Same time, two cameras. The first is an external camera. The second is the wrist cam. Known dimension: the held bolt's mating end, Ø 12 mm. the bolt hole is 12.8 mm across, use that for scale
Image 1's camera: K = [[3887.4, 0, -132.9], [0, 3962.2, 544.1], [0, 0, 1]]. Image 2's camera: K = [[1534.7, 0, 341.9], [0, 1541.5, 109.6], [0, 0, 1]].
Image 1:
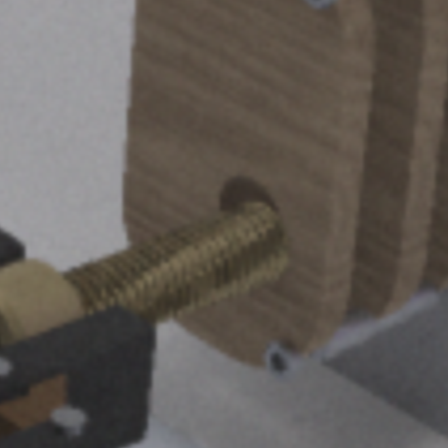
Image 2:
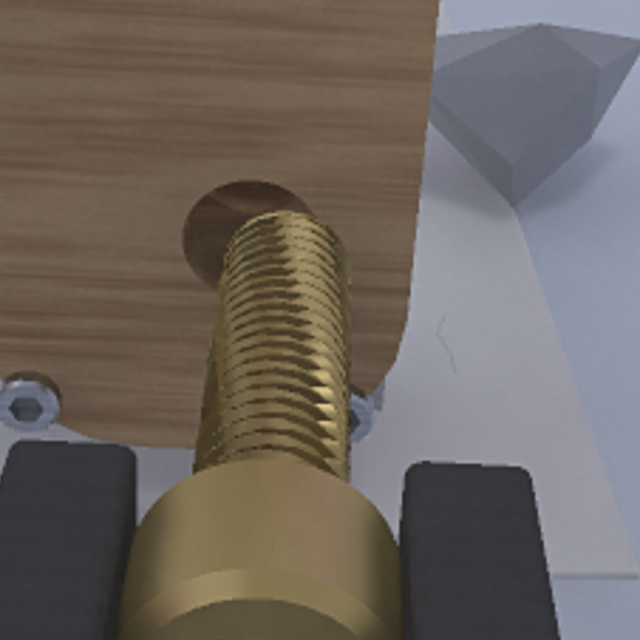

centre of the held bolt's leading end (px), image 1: (263,240)
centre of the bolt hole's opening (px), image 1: (250,217)
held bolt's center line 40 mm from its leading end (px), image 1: (56,319)
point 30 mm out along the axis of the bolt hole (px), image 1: (99,284)
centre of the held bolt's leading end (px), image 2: (286,263)
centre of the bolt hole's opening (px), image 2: (251,240)
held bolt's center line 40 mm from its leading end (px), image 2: (266,550)
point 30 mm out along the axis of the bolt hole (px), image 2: (238,447)
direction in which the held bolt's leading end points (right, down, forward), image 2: [0.00, -0.41, 0.91]
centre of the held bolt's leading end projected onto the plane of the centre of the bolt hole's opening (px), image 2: (286,261)
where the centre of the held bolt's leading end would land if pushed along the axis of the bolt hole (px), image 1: (265,239)
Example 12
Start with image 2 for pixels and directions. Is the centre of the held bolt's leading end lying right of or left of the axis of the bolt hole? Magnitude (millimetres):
right, 3.4 mm
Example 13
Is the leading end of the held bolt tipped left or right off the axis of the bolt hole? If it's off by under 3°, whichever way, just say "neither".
neither
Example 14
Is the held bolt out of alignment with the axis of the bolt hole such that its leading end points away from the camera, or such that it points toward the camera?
away
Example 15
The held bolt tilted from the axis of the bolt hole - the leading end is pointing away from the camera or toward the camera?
away
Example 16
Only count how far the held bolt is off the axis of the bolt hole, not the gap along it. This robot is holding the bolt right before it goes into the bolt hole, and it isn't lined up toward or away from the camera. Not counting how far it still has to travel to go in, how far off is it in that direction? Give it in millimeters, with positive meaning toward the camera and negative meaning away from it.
-2.1 mm
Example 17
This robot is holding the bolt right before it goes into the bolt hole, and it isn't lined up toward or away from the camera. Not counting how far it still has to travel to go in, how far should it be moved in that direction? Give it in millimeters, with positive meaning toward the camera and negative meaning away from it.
+2.1 mm
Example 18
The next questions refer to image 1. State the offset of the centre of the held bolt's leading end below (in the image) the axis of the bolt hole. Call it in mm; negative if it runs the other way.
+3.8
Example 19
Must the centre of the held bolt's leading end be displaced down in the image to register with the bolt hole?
no
